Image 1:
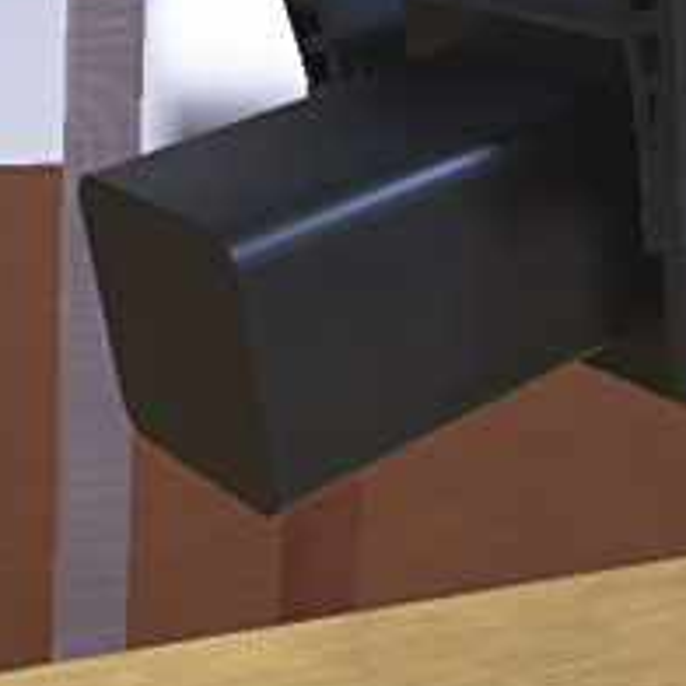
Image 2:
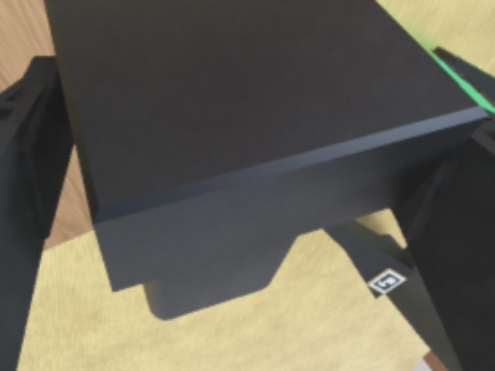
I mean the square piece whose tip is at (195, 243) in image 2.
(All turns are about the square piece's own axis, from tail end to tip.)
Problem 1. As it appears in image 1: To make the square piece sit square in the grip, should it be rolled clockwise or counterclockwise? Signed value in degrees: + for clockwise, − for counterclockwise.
-17
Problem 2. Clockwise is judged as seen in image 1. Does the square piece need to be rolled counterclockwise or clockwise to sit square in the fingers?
Counterclockwise
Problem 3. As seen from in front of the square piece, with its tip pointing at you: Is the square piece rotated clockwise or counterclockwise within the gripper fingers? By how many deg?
17 deg clockwise
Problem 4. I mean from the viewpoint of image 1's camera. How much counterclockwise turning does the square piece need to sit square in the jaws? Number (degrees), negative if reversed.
17
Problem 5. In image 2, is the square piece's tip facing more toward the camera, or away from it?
Away
